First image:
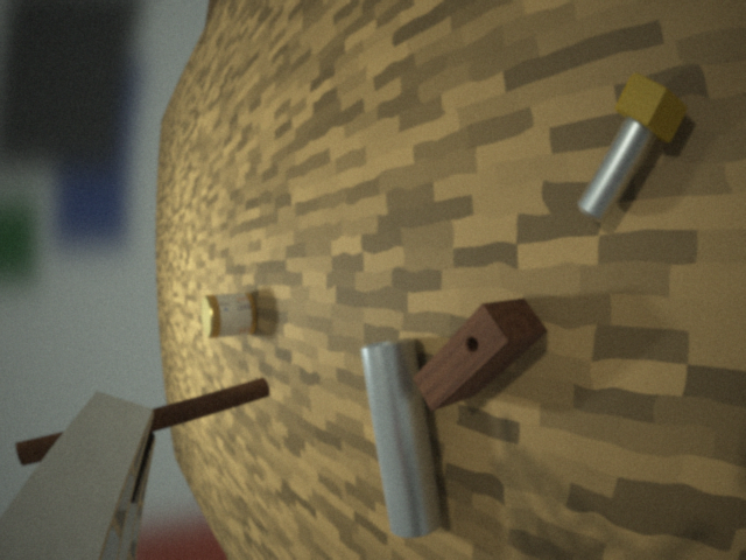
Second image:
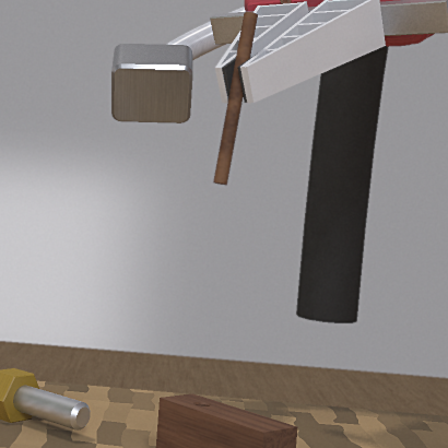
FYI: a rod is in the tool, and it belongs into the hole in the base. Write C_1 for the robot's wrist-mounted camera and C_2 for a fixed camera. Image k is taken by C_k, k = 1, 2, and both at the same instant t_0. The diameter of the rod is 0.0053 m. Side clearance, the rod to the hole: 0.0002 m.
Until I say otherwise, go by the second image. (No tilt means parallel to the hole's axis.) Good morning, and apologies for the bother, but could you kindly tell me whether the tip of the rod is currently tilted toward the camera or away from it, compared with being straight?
Toward

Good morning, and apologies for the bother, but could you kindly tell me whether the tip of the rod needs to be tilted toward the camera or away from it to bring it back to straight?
Away

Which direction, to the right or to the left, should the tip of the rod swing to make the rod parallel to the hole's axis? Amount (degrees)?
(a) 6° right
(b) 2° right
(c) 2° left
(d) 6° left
a

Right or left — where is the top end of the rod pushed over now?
It is pushed over to the right.

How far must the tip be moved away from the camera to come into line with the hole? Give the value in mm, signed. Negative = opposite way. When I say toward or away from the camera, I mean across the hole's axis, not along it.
-0.7
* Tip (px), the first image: (265, 387)
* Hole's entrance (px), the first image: (471, 344)
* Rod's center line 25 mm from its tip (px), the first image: (176, 413)
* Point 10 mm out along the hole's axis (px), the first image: (454, 348)
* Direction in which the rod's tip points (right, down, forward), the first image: [0.74, -0.15, 0.66]
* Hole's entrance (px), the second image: (202, 404)
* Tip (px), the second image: (220, 183)
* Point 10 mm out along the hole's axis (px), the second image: (204, 378)
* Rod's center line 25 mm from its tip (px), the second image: (232, 118)
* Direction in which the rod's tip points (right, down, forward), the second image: [-0.18, 0.98, -0.04]
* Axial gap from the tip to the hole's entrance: 83.4 mm
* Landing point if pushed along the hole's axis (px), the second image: (203, 403)
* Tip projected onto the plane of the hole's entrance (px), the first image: (473, 345)
